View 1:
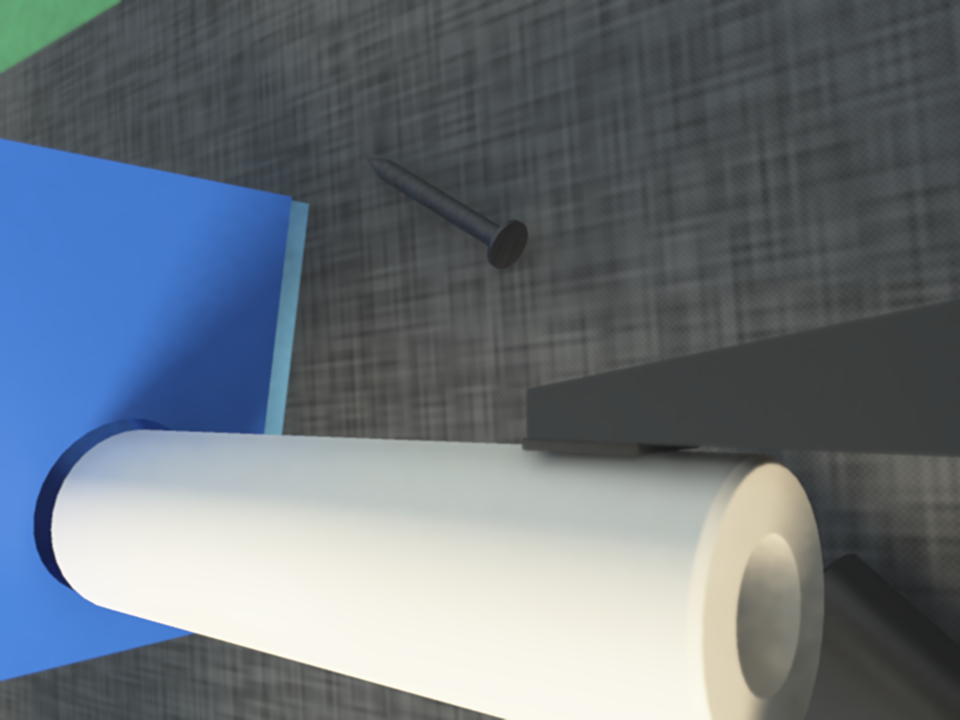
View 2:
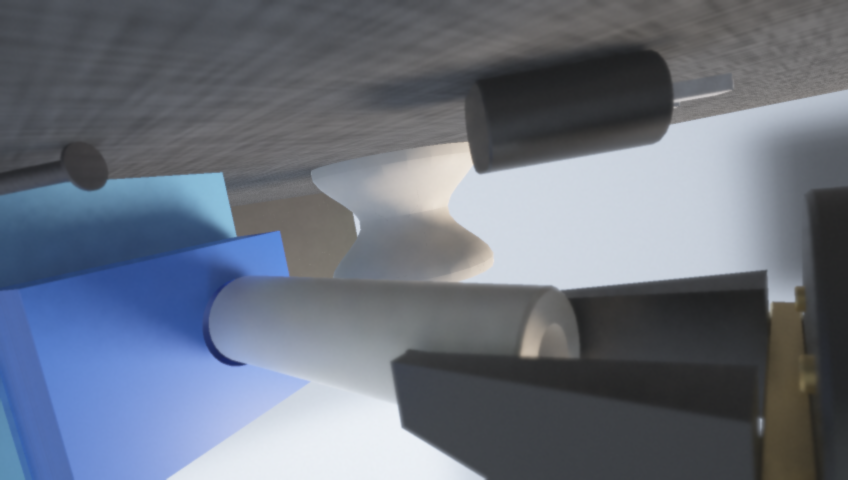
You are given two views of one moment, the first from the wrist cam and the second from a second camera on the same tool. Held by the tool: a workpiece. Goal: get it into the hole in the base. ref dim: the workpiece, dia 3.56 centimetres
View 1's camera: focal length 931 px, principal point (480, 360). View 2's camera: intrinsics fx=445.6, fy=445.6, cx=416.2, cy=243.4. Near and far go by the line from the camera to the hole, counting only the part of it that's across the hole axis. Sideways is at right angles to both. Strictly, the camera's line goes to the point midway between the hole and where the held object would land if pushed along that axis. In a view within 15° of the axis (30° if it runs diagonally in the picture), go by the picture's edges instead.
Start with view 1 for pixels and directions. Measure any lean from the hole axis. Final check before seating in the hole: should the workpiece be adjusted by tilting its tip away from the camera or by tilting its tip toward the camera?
It should be adjusted by tilting its tip 6° toward the camera.
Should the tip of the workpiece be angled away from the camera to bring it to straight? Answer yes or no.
no
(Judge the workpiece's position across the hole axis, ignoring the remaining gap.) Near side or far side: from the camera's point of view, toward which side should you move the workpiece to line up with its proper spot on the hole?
Near side
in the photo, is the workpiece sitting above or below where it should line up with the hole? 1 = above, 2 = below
2
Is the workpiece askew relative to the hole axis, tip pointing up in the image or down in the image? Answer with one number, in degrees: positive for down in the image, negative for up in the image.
9
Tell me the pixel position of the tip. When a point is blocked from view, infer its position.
(139, 518)
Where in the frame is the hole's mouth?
(122, 506)
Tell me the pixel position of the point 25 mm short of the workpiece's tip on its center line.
(213, 530)
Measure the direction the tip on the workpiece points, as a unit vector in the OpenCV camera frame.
[-0.77, 0.03, 0.64]
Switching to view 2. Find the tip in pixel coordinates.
(251, 317)
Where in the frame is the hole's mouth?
(241, 321)
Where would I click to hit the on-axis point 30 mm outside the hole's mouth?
(294, 321)
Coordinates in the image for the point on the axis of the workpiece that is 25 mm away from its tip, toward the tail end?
(286, 323)
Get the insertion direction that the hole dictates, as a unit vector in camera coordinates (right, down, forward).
[-0.87, 0.09, 0.49]
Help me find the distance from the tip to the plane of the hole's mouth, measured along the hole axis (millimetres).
5
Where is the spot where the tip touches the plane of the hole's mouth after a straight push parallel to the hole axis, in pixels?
(244, 318)
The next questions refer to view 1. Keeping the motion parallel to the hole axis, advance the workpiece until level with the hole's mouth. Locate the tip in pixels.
(127, 512)
